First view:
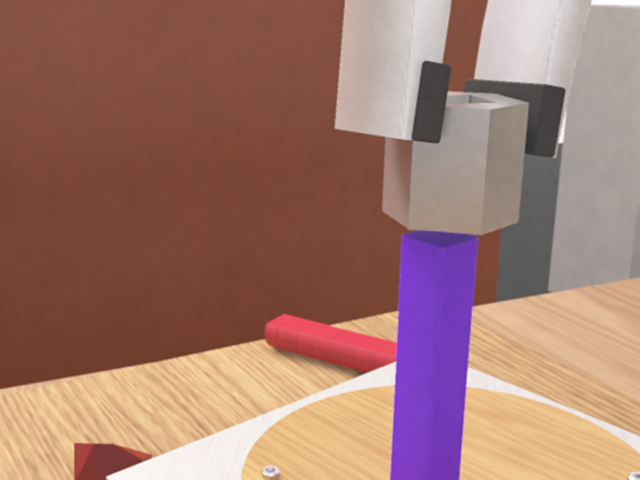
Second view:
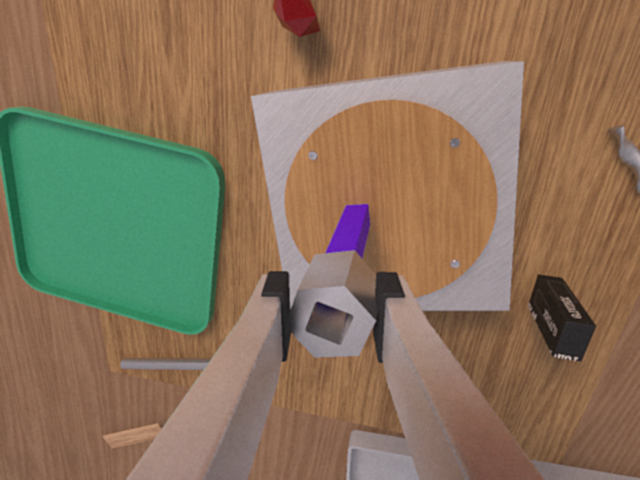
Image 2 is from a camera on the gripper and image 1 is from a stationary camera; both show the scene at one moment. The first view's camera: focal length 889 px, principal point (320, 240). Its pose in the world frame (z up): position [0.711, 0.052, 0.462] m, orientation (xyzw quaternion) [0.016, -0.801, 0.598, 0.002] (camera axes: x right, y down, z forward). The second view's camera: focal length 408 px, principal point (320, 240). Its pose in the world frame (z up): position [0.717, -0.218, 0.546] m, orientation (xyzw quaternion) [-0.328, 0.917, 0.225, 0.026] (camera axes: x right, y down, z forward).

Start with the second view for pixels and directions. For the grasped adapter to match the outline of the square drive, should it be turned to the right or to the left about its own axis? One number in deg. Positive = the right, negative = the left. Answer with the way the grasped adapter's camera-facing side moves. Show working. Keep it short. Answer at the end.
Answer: Across its leading end, its midline runs from (308, 270) to (373, 296)
Matched to the square drive, that would run from (307, 283) to (375, 282)
So it's rolled about 26° to the right
So: -26
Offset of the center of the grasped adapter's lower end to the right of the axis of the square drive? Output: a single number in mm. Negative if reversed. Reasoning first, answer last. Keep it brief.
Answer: Leading end at (341, 283), square drive at (338, 275)
Gap along the axis ≈ 4.5 mm
Pushed straight on, it lands at (342, 277)
Its miss has a component of 5.0 px to the right
Scale that way ≈ 2.55 px/mm
Offset = 5.0 / 2.55 = 2.0 mm
So: 2.0
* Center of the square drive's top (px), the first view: (439, 236)
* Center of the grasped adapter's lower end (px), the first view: (449, 217)
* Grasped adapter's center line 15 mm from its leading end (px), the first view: (453, 152)
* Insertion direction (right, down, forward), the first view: [-0.02, 0.96, 0.28]
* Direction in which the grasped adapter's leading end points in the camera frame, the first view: [-0.02, 0.96, 0.28]
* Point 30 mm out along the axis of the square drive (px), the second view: (323, 319)
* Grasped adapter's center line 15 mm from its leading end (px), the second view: (334, 304)
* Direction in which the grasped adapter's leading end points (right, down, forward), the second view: [0.20, -0.40, 0.90]
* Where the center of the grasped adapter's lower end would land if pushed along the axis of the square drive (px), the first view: (448, 236)
